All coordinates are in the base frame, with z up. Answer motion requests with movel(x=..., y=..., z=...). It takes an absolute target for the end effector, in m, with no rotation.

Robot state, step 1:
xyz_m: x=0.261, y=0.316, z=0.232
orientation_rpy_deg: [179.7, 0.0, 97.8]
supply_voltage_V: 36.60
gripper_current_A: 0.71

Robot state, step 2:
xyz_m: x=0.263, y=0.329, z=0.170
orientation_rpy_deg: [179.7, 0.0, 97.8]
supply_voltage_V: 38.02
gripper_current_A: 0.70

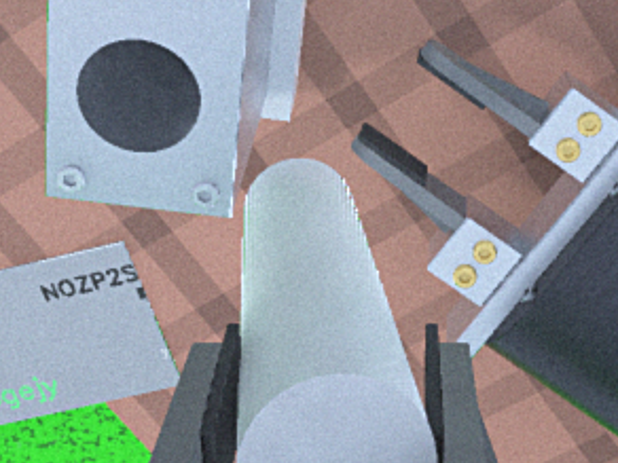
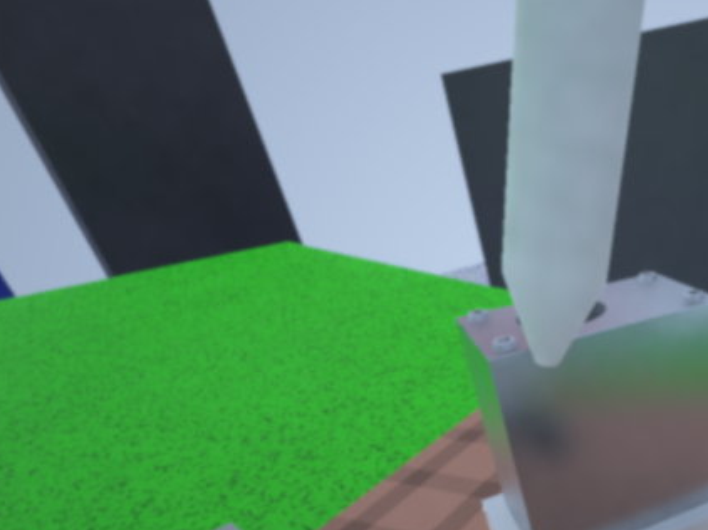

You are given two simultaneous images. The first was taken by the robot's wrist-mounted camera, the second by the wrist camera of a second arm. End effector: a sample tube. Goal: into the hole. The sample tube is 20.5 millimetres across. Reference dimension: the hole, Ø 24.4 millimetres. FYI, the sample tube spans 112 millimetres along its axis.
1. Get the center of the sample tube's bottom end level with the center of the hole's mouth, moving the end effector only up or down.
movel(x=0.263, y=0.329, z=0.169)
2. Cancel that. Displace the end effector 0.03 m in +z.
movel(x=0.263, y=0.329, z=0.200)
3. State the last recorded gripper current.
0.70 A
